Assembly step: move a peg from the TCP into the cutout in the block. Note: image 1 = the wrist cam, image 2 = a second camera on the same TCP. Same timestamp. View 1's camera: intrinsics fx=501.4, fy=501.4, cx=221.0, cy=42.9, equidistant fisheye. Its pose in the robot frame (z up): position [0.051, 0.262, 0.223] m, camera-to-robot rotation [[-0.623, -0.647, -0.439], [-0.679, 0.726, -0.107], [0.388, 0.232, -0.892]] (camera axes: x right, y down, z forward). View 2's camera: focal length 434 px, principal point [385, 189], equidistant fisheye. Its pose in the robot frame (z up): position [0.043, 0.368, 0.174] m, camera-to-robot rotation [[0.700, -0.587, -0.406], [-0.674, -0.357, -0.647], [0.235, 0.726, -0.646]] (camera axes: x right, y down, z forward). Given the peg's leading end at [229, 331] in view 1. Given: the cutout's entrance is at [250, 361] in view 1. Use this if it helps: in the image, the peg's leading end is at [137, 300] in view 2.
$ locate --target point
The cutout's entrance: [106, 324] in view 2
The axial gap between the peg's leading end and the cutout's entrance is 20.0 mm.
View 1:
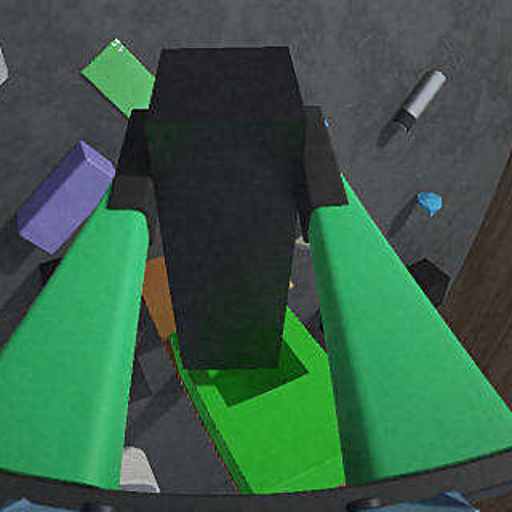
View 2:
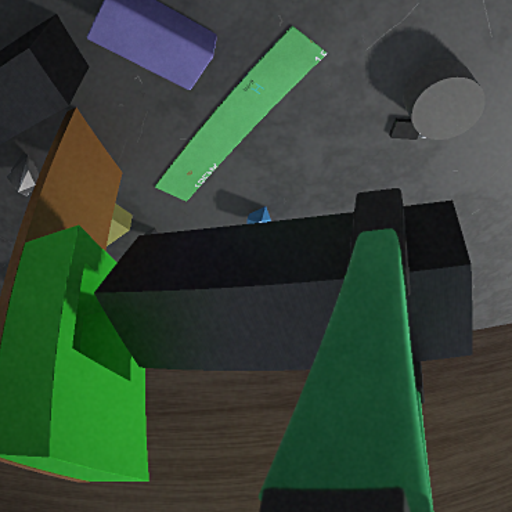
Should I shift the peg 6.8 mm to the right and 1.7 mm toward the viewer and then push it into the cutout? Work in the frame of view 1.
Not yet. Swing the peg's back end 3.7 degrees to the left and 9.9 degrees away from the viewer, pivoting on its tip. Turn it 23.4 degrees anticlockwise, as seen from its back end. Then make that move, and guide it straight in.
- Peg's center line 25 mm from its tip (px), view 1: [229, 298]
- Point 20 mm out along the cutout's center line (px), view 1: [247, 332]
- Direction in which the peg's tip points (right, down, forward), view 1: [0.02, 0.89, 0.45]
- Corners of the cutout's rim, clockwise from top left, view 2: [85, 262], [134, 304], [130, 381], [72, 348]
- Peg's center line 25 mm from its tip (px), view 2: [192, 299]
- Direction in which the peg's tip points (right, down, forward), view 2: [-0.99, 0.12, 0.06]
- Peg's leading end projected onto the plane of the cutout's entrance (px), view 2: [98, 309]
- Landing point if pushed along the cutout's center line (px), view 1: [234, 360]
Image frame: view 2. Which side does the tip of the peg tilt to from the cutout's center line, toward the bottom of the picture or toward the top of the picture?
Up
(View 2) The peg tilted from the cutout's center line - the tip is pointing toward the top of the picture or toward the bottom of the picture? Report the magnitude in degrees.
8.9 degrees up
